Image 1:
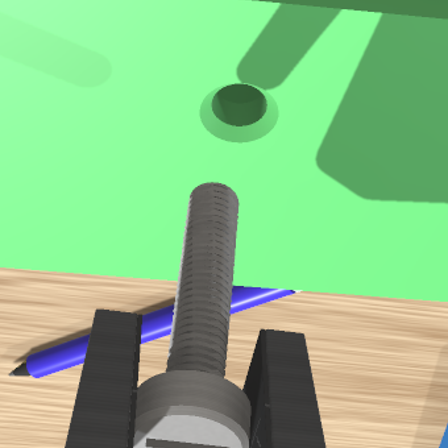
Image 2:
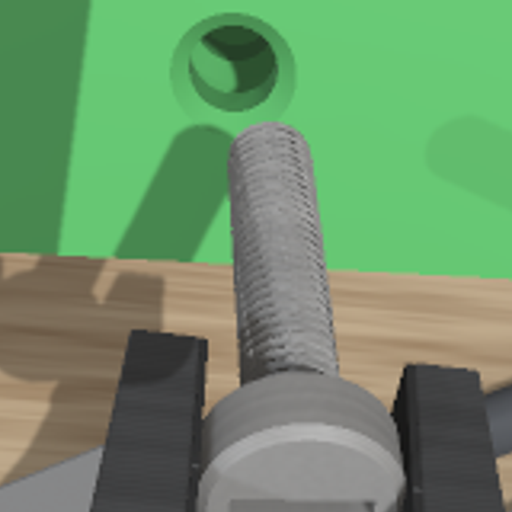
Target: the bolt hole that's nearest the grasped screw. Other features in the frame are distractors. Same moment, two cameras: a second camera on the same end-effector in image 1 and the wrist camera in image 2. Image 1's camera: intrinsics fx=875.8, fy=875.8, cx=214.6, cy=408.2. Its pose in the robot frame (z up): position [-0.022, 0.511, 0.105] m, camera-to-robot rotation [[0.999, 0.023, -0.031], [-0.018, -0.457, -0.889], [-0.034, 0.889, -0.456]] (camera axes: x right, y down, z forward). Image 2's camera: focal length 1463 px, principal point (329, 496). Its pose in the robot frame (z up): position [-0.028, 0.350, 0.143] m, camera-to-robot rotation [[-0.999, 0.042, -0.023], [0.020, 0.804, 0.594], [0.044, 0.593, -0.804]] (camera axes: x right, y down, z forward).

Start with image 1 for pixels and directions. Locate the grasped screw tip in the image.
(213, 201)
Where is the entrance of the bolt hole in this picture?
(239, 113)
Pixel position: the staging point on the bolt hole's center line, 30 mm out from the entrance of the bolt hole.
(234, 261)
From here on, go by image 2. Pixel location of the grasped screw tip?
(269, 156)
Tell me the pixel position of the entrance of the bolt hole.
(233, 76)
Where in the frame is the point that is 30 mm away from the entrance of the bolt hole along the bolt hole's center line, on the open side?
(230, 200)
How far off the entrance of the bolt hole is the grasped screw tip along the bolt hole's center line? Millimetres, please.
19.1 mm
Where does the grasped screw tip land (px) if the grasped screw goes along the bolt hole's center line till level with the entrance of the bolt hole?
(267, 81)
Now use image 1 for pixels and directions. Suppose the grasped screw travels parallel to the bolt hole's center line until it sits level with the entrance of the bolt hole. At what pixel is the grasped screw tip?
(218, 110)
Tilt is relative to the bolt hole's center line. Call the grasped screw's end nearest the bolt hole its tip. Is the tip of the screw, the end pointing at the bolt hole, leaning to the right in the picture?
Yes
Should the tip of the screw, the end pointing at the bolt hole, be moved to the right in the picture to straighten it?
No
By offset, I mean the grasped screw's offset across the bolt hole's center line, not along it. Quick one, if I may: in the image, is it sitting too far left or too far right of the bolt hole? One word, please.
left
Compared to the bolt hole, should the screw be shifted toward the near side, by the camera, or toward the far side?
Toward the far side, 0.6 mm.
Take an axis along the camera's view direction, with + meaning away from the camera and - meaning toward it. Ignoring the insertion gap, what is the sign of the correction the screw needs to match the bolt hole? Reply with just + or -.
+
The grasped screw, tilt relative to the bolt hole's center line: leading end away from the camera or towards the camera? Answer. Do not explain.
Away
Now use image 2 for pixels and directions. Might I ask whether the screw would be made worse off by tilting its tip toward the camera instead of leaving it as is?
Yes
